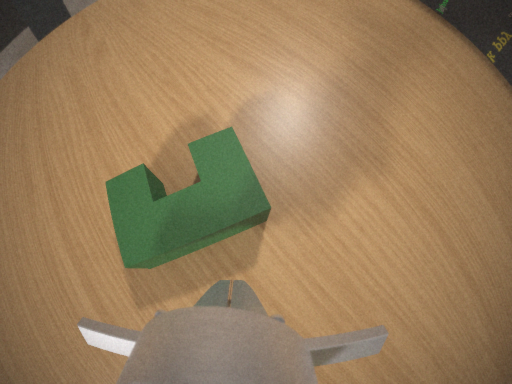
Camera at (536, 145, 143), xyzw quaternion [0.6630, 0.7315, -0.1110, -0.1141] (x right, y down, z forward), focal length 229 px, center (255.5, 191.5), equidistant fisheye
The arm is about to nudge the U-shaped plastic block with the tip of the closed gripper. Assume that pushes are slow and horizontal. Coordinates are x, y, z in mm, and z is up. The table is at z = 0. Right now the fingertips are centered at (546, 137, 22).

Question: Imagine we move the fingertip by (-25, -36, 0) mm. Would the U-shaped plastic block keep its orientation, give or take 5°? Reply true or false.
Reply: false

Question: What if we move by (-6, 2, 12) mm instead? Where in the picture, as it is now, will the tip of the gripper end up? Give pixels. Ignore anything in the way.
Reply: (234, 272)

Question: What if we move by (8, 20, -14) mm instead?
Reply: (267, 298)

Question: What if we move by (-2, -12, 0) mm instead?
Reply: (209, 275)

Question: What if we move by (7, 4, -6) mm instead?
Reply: (239, 295)
